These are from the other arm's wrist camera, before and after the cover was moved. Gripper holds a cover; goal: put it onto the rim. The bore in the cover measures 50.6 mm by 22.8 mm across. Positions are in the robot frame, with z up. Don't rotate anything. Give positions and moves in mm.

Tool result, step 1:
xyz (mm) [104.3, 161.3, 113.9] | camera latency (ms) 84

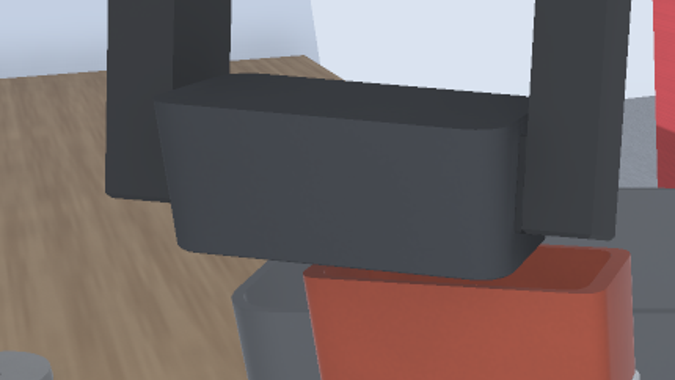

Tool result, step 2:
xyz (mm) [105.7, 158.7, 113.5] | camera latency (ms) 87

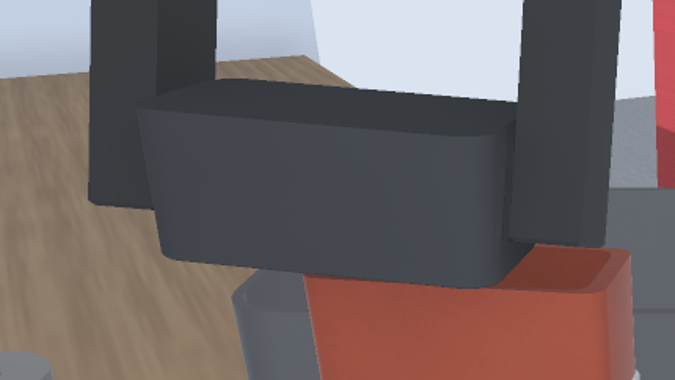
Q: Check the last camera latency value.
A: 87 ms
